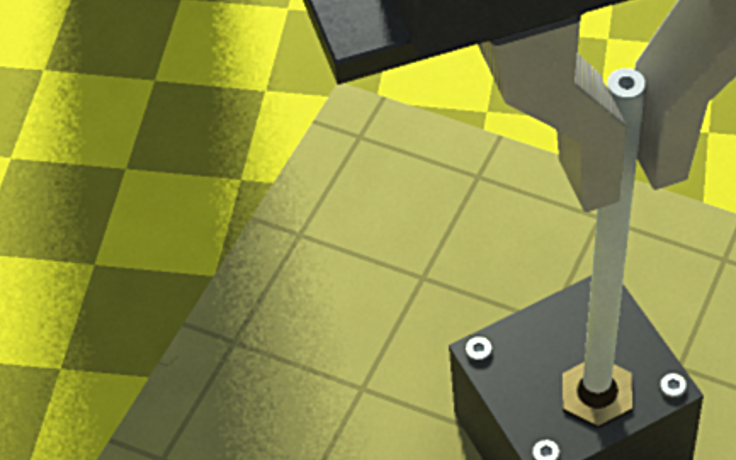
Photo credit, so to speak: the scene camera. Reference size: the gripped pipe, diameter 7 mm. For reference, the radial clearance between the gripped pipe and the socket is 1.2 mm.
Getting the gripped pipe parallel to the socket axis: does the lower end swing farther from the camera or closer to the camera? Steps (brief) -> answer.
Lower end at [597, 379]
50 mm back along its center line: [607, 274]
If it were straight, that would be at [603, 266]
The difference has a component of 7.8 px closer to the camera
At about 3.8 px/mm, that's 7.8 / 3.8 = 2.1 mm
Its upper end leans asin(2.1 / 50) = 2° that way, so its lower end points farther from the camera
=> closer

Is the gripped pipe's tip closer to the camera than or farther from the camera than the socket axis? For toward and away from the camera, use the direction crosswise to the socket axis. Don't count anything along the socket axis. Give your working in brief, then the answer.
Lower end at [597, 379], socket at [597, 390]
Gap along the axis ≈ 1.6 mm
Pushed straight in, it lands at [597, 383]
Its miss has a component of 7.3 px farther from the camera
Scale that way ≈ 3.58 px/mm
Offset = 7.3 / 3.58 = 2.0 mm
=> farther

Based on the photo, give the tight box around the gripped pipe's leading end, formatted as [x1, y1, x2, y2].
[583, 367, 611, 392]

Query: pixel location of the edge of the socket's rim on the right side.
[616, 391]
